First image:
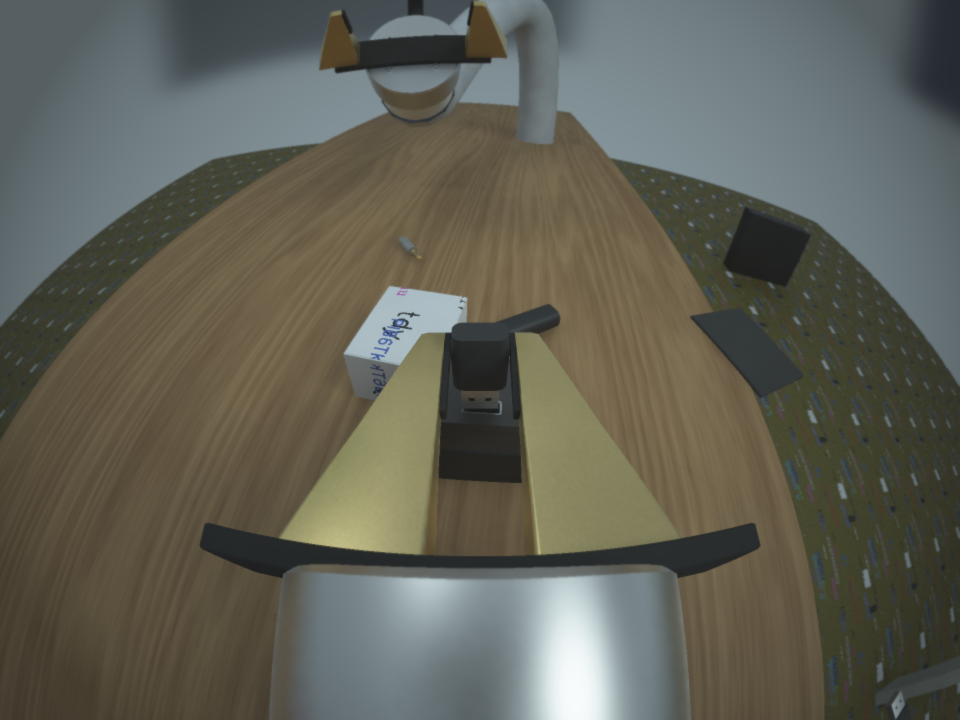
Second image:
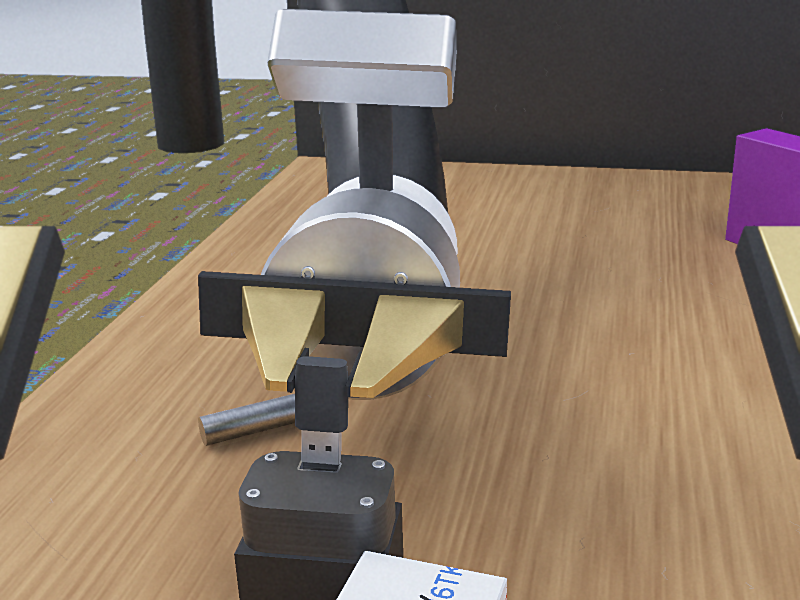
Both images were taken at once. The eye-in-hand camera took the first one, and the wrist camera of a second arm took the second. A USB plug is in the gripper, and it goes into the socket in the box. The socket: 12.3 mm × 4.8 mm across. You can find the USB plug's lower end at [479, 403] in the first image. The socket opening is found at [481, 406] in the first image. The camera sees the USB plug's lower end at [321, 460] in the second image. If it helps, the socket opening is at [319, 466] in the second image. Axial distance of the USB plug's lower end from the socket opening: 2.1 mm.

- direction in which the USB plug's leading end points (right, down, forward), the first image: [0.00, 0.65, 0.76]
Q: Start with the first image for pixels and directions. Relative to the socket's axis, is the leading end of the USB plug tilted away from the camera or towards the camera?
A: away
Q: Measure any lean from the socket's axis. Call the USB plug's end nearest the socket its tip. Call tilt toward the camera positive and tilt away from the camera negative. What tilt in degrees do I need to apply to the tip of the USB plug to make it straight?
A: +5°
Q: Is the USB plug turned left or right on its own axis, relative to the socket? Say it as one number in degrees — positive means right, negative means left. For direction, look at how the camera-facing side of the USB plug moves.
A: 3
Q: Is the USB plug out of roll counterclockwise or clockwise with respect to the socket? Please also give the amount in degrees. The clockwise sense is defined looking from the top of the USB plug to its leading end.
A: counterclockwise, 3°
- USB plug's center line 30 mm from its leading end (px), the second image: [321, 374]
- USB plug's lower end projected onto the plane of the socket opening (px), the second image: [321, 465]
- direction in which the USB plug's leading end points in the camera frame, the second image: [-0.03, 0.94, 0.34]
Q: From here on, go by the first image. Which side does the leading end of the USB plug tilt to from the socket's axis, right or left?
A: right
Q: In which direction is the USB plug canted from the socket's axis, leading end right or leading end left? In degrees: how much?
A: right, 2°
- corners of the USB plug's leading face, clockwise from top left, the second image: [304, 455], [341, 458], [338, 465], [301, 462]
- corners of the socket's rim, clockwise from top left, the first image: [464, 400], [499, 402], [499, 413], [463, 411]
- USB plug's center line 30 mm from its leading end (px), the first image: [479, 342]
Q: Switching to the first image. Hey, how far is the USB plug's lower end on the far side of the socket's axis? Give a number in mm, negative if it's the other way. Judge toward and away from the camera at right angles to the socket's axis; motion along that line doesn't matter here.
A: 0
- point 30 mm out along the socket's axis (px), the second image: [313, 383]
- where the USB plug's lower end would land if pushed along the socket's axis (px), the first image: [479, 407]
